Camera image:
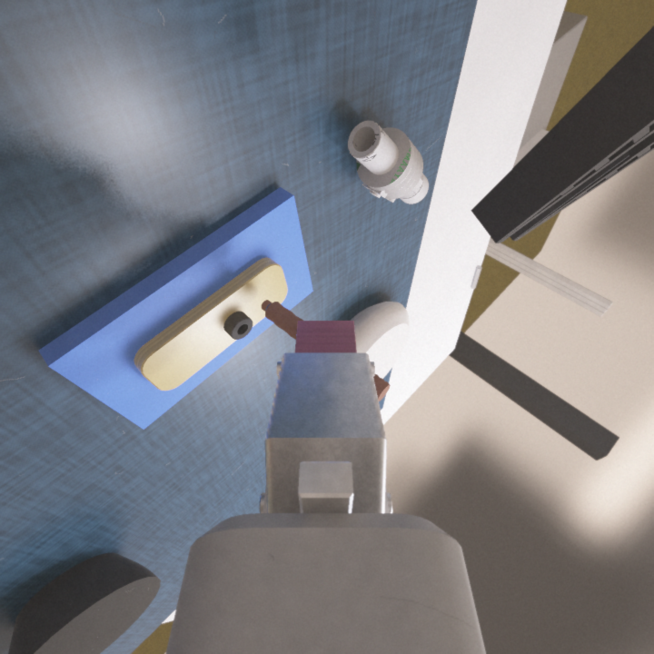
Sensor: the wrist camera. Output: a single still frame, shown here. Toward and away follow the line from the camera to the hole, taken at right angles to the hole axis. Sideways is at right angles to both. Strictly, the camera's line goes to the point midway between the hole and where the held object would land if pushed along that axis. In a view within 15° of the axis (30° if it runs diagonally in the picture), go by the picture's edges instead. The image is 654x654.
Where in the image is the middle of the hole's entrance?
(242, 329)
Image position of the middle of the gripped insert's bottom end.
(265, 304)
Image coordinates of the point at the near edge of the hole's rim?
(239, 327)
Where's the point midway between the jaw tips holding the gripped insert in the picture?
(325, 346)
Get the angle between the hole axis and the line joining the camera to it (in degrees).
54.5
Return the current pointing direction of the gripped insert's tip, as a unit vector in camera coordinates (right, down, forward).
[-0.74, -0.53, 0.41]
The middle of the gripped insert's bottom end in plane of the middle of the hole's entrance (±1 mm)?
Yes
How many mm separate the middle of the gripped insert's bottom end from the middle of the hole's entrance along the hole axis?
0 mm
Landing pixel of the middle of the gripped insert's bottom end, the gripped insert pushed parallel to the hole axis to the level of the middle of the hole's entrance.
(264, 304)
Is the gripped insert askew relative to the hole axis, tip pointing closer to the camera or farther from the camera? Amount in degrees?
1.7° closer
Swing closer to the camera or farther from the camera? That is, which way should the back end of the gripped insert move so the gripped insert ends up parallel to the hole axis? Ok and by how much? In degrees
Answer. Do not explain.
1.7° closer
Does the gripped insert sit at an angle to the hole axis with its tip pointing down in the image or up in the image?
Down
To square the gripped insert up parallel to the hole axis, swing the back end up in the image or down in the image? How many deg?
3.5° down
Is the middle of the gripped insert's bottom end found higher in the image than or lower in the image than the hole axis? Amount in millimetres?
15 mm higher
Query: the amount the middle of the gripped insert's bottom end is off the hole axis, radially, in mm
15
